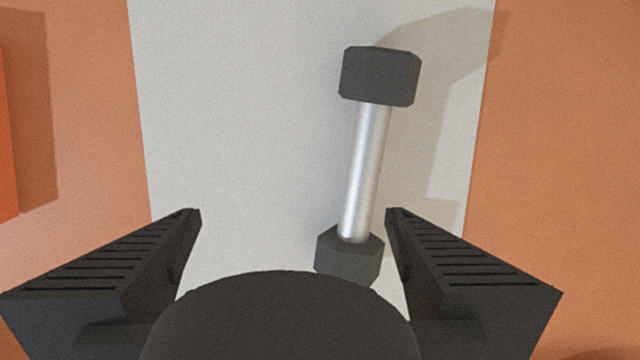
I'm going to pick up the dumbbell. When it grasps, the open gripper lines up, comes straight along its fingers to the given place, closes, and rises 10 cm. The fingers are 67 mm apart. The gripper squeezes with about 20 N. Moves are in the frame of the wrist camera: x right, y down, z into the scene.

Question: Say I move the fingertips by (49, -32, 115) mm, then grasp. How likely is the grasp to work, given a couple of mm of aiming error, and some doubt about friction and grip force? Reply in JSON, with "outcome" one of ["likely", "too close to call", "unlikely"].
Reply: {"outcome": "unlikely"}

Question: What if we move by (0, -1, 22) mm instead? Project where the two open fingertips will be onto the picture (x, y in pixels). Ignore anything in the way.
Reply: (219, 208) and (375, 208)

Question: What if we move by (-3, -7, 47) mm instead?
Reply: (226, 193) and (360, 192)

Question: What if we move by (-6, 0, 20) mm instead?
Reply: (203, 211) and (362, 210)

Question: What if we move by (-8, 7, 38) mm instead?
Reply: (211, 222) and (352, 221)

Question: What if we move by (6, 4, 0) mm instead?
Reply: (217, 226) and (400, 225)

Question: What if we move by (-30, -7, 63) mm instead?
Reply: (185, 191) and (309, 190)

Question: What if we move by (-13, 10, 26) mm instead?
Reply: (190, 232) and (343, 231)

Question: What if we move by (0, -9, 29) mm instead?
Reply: (223, 190) and (372, 189)
